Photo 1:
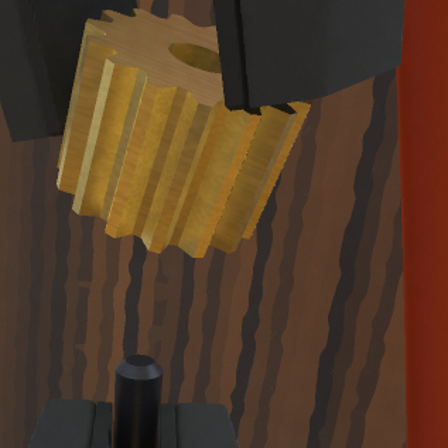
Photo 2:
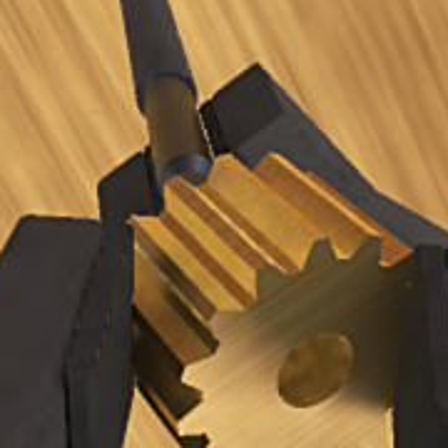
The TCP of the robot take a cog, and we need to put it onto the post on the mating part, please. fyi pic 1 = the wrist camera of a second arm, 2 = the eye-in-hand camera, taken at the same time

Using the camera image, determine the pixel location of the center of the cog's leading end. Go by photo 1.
(156, 196)

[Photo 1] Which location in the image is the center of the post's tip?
(139, 360)

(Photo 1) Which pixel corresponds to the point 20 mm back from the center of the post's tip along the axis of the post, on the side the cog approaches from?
(147, 223)

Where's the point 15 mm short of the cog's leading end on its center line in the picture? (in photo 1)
(195, 77)

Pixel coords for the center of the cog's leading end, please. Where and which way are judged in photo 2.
(223, 276)

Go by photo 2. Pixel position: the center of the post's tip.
(189, 187)

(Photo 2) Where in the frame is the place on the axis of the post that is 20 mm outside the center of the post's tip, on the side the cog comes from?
(207, 260)

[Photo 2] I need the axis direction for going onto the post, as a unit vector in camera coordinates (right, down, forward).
[-0.10, -0.42, 0.90]

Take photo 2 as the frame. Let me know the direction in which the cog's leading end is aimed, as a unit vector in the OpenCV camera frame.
[-0.45, -0.45, 0.77]

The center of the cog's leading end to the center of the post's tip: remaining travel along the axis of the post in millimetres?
23.6 mm

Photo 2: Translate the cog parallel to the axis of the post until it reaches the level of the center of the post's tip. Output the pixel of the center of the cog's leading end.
(199, 187)

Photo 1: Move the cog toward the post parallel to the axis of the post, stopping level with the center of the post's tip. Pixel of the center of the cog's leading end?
(146, 362)

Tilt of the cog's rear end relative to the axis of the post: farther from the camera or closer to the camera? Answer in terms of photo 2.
farther

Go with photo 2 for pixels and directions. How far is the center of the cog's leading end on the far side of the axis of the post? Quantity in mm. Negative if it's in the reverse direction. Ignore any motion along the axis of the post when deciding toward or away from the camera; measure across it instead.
0.4

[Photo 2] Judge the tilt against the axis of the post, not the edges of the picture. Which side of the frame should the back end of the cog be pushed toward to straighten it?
Left
